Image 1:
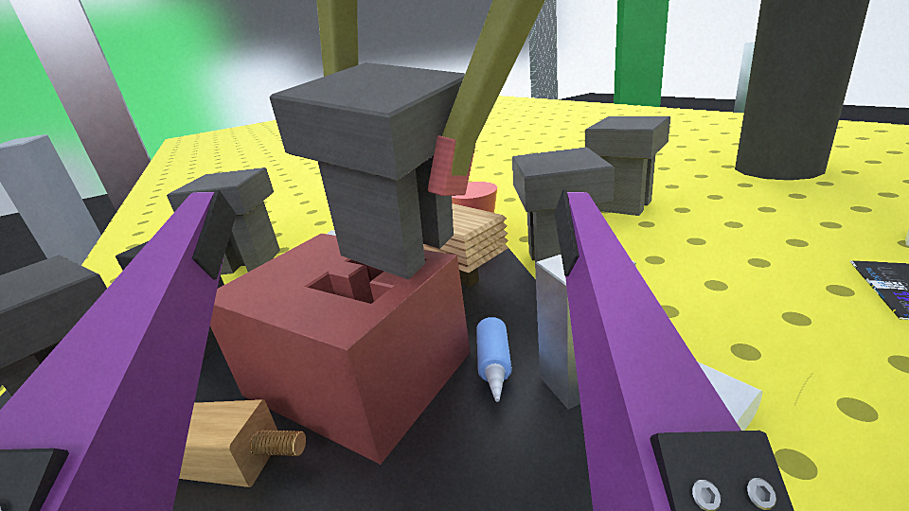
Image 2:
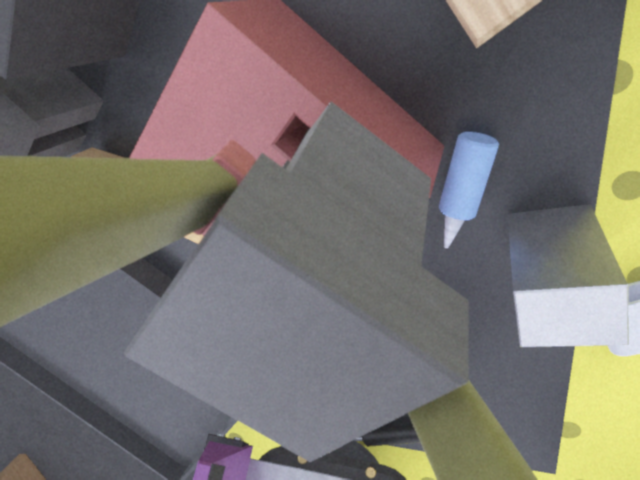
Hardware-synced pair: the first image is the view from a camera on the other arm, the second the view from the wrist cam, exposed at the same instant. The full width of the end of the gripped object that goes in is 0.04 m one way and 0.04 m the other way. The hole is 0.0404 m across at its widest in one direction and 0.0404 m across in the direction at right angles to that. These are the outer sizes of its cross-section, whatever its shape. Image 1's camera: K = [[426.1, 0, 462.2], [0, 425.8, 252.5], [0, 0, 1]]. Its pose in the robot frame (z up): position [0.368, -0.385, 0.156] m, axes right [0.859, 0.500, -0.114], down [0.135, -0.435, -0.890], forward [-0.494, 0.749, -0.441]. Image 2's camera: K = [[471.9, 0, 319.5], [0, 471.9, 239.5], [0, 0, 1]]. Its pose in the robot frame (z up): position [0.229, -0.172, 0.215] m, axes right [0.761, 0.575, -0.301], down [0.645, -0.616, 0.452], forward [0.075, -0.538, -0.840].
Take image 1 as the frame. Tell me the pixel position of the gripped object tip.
(398, 245)
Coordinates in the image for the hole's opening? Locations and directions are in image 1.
(367, 272)
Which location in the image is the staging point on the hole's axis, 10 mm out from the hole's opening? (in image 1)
(362, 254)
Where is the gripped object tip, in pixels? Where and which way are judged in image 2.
(345, 181)
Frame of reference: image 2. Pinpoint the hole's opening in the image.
(306, 193)
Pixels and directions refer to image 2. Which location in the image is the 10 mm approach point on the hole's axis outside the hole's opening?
(297, 204)
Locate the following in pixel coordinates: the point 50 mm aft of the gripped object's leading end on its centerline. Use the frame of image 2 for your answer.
(307, 282)
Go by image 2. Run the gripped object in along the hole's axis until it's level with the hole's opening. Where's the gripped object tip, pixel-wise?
(350, 174)
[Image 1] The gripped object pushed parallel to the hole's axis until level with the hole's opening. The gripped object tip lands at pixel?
(401, 258)
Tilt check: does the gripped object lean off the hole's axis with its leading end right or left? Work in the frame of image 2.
left
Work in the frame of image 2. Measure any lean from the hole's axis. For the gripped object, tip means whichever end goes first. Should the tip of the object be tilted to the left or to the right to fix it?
The tip should be tilted to the right.
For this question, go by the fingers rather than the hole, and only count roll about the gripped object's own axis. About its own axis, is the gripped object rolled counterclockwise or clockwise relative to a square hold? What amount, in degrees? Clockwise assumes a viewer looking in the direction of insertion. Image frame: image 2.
counterclockwise, 6°
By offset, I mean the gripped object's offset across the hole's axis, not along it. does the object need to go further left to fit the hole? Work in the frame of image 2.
yes
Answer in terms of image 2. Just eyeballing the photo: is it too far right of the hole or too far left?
It's too far right.
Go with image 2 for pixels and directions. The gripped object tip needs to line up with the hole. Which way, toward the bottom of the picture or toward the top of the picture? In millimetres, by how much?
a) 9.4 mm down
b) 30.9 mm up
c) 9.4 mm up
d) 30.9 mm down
a
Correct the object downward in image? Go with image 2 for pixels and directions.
Yes
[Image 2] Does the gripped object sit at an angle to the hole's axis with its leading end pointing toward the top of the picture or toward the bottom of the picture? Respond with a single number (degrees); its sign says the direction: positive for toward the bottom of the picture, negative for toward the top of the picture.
-10
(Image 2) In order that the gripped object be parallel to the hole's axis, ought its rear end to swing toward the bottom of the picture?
no
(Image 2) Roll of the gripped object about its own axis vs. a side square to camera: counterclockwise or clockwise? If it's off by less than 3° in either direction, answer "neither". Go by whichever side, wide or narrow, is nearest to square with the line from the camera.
clockwise
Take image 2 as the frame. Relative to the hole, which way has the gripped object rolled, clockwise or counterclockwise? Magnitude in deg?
0°
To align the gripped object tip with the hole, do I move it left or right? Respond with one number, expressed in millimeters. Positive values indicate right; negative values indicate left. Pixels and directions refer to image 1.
-17.7
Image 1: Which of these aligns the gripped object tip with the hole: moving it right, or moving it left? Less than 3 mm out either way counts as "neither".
left
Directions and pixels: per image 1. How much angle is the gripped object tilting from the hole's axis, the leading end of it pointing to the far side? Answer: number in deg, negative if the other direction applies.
+11
